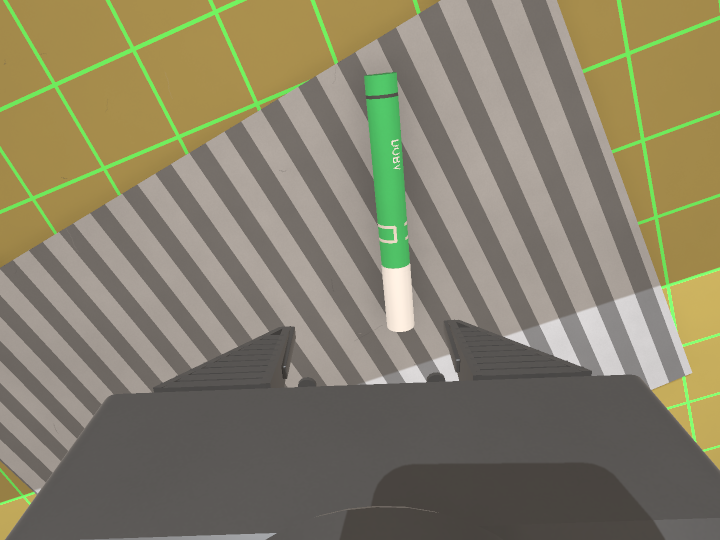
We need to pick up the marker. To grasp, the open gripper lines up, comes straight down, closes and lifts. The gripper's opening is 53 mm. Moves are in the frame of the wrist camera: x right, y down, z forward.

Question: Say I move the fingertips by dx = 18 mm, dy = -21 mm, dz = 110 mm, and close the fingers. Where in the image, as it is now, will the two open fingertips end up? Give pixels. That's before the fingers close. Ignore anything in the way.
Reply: [350, 272] and [443, 268]

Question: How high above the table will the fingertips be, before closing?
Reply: 7 mm

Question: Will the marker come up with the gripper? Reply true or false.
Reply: true
